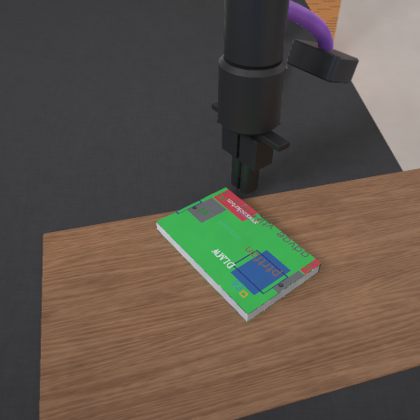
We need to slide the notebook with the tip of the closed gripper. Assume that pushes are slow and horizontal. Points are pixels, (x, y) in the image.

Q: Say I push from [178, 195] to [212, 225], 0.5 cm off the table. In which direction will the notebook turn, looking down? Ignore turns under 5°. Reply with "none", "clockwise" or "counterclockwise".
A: none
